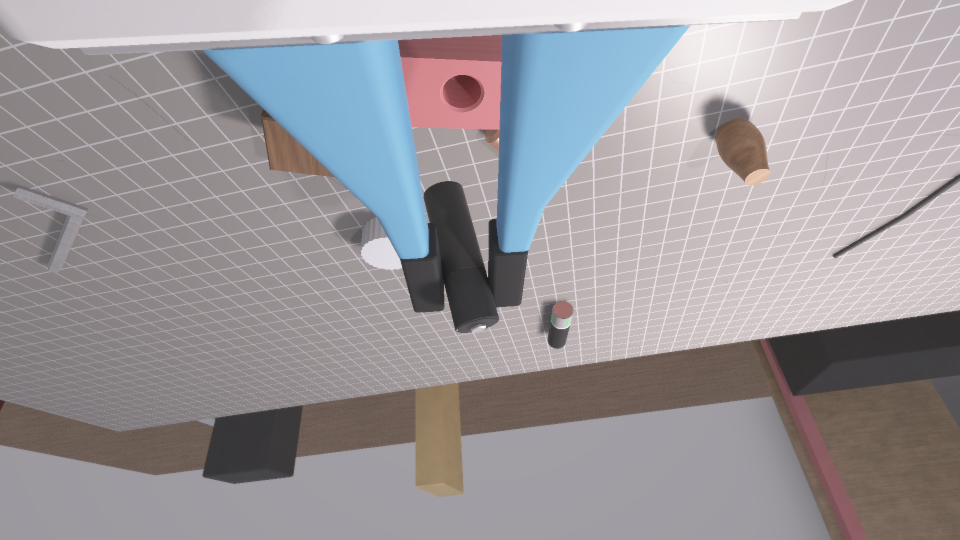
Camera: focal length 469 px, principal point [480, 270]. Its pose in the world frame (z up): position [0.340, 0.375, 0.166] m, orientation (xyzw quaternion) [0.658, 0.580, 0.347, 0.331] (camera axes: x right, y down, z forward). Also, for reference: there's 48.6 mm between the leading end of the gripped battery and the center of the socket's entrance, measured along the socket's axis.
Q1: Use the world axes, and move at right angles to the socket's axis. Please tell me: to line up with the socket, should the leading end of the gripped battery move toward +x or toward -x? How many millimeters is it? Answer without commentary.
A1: -x, 3 mm
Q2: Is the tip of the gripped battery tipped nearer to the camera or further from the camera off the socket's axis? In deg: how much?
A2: Nearer, 10.7 degrees
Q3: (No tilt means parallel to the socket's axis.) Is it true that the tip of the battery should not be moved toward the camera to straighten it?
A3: Yes
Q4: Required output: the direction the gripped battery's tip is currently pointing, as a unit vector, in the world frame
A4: [-0.20, -0.16, -0.97]
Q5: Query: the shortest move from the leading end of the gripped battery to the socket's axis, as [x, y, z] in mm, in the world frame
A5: [-3.0, 9.6, 0.0]
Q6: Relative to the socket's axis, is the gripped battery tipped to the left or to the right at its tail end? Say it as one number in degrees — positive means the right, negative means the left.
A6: 10.2
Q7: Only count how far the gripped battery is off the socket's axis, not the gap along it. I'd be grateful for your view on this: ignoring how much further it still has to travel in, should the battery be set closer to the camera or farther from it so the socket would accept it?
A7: closer
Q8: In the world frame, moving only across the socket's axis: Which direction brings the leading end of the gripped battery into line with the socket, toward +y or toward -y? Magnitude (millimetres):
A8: +y, 10 mm
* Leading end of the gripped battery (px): [443, 192]
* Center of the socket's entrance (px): [462, 93]
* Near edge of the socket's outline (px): [461, 76]
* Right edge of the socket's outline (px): [481, 93]
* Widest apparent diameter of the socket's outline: 39 px
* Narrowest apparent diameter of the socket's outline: 33 px
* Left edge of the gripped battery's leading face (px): [423, 196]
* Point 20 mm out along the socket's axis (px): [464, 127]
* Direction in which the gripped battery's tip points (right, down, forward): [-0.25, -0.90, 0.36]
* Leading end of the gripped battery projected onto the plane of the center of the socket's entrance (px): [439, 102]
